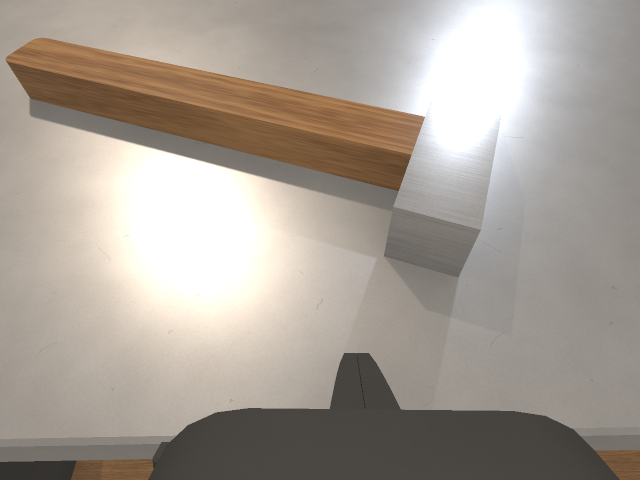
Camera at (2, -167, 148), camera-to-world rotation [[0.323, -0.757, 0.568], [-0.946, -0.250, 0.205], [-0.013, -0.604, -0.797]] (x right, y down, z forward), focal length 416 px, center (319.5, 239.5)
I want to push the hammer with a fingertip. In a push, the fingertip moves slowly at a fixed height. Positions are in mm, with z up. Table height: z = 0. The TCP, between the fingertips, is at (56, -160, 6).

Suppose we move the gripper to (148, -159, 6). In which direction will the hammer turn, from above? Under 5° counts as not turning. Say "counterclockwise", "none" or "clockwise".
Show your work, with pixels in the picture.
The push goes from (356, 363) to (406, 182).
In the picture, it goes mostly up.
The center of mass is at (417, 155). Projected to the push's height, it's at (414, 169).
The push's line passes through the center of mass.
Pushing up, through the center of mass, slides it with almost no turn.
Answer: none

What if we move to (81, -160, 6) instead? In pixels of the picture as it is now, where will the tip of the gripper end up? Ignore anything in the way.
(373, 303)

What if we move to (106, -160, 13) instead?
(391, 241)
